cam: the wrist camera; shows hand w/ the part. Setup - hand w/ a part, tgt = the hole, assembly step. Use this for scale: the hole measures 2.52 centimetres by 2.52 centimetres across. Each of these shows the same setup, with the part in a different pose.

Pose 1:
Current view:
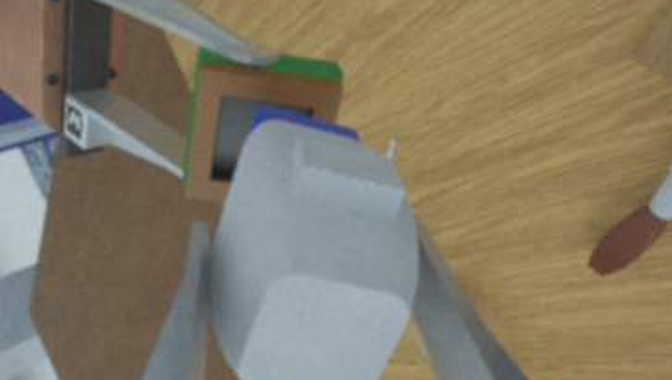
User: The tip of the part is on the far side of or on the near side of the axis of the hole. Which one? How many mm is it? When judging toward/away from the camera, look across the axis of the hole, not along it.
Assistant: Near side, 5.0 mm

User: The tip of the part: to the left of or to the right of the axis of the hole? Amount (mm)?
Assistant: Right, 7.6 mm
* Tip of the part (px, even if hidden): [292, 158]

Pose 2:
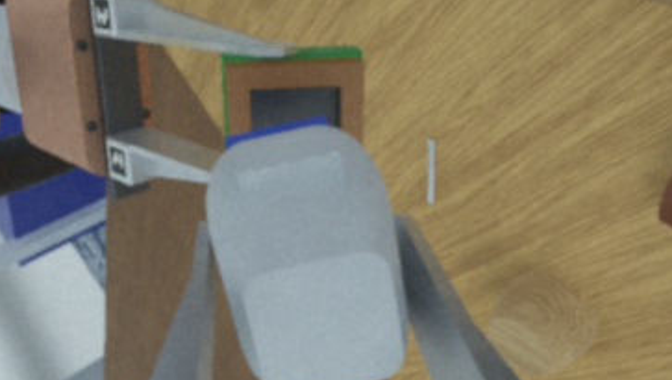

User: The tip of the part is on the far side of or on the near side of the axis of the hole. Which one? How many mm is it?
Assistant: Far side, 0.1 mm

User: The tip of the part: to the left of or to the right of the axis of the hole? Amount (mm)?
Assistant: Left, 5.5 mm
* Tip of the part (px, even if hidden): [284, 169]
